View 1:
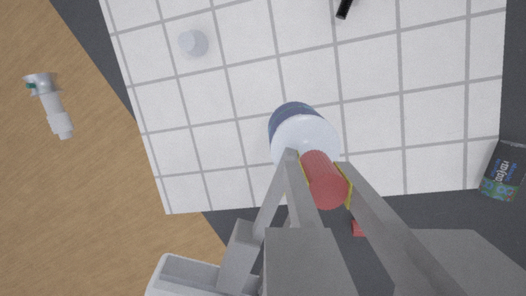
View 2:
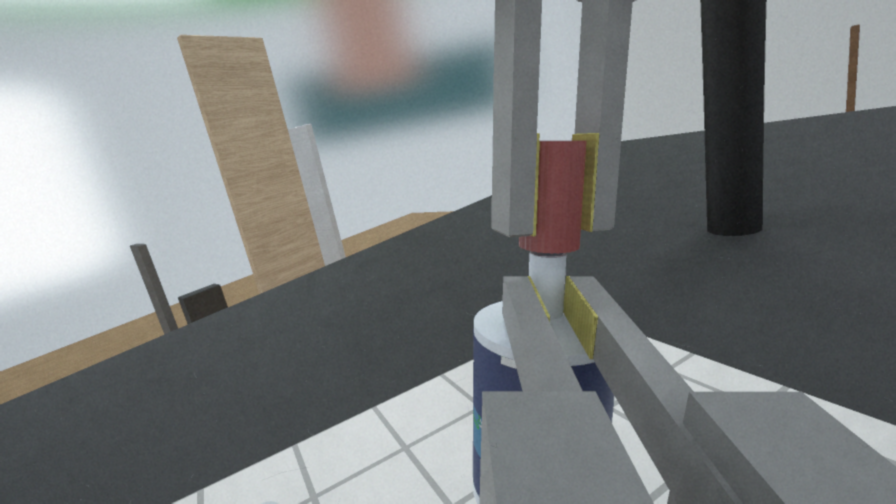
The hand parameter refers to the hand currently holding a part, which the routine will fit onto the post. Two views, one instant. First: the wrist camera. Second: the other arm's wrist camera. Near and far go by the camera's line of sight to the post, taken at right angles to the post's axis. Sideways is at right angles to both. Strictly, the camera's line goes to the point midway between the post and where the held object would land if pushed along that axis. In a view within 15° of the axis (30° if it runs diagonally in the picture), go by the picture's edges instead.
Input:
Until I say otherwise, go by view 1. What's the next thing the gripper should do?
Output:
It's lined up and straight, so guide it straight on.

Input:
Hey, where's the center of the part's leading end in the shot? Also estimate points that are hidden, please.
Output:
[313, 164]

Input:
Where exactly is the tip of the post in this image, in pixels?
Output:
[312, 163]

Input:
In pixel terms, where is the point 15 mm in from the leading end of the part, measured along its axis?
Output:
[320, 176]

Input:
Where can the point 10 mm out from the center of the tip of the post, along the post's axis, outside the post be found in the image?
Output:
[316, 170]

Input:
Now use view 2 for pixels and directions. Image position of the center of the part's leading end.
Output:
[548, 246]

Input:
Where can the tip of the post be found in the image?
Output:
[547, 252]

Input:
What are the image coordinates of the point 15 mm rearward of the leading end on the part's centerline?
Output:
[551, 194]

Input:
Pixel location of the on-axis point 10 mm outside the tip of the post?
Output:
[549, 219]

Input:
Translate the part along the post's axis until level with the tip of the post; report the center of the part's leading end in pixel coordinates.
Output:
[548, 252]

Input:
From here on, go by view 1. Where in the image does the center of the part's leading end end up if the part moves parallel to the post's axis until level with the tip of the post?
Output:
[313, 163]
